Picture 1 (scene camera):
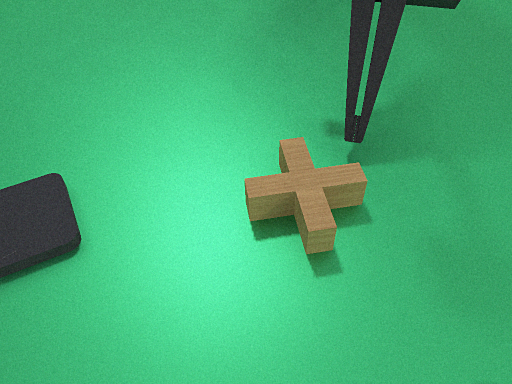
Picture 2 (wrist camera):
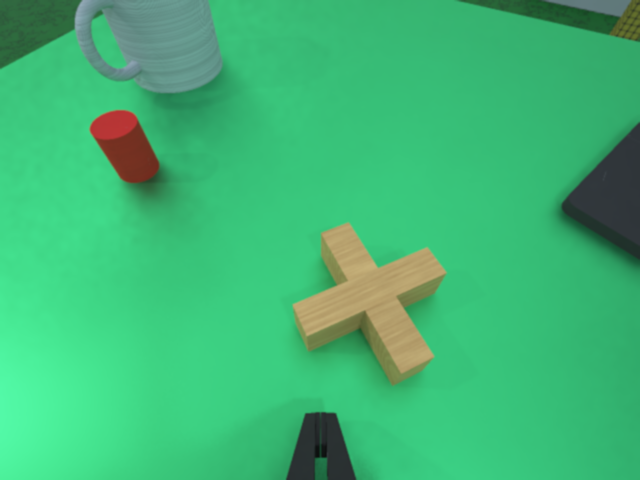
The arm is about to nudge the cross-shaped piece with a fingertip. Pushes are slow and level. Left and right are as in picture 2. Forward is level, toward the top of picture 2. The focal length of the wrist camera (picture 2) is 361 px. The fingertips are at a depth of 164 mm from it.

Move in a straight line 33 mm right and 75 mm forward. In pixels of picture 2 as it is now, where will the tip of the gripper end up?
(378, 272)

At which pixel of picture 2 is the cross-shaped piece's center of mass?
(369, 298)

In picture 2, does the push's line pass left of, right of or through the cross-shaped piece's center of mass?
Through it

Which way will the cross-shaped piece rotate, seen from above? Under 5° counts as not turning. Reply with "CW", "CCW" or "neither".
neither
